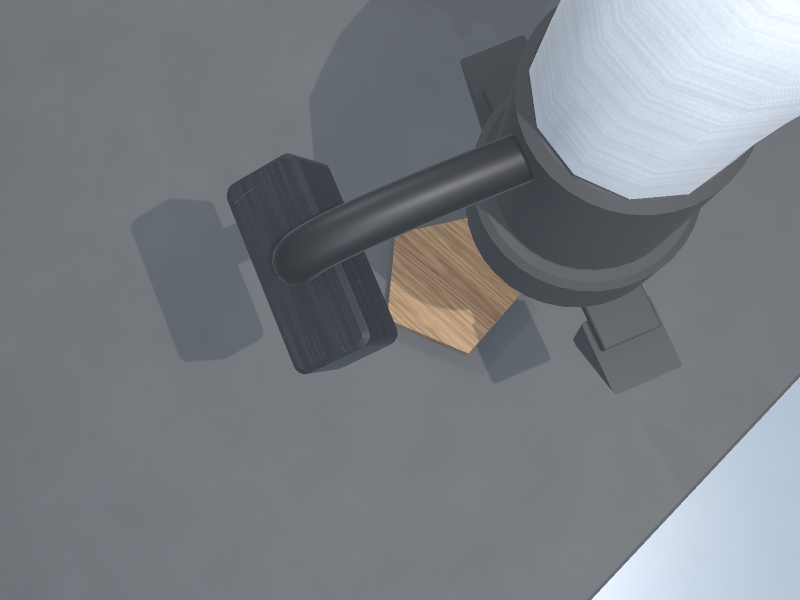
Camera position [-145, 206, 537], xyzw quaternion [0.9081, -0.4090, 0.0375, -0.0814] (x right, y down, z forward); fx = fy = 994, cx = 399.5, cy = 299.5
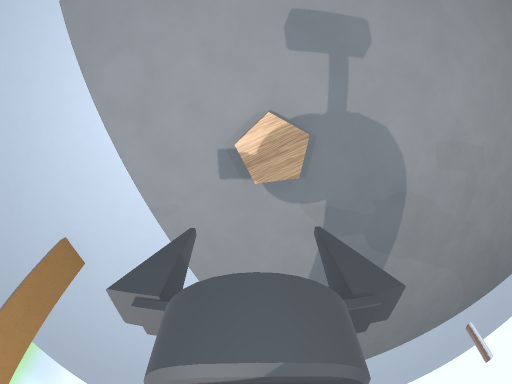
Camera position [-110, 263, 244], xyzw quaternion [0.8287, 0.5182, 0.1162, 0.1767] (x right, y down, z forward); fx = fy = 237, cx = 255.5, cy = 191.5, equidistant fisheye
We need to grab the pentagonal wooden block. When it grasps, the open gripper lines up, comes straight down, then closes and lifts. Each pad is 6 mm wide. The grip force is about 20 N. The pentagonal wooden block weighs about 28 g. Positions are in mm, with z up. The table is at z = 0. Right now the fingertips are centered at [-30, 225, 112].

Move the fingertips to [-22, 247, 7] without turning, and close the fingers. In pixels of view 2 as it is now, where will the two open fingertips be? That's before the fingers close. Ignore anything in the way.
[238, 174] and [313, 173]

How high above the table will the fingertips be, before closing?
7 mm

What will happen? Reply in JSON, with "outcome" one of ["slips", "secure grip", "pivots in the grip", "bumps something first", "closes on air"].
{"outcome": "secure grip"}

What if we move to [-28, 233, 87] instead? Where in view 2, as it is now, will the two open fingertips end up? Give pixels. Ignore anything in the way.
[212, 211] and [317, 209]

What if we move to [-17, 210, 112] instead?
[188, 251] and [300, 251]

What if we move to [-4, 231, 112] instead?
[222, 254] and [332, 251]

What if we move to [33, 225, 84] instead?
[240, 266] and [328, 262]

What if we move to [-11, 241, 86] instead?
[232, 223] and [332, 221]

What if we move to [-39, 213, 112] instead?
[174, 226] and [293, 226]

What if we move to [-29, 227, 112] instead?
[199, 231] and [317, 229]

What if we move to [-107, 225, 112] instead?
[133, 132] and [267, 125]
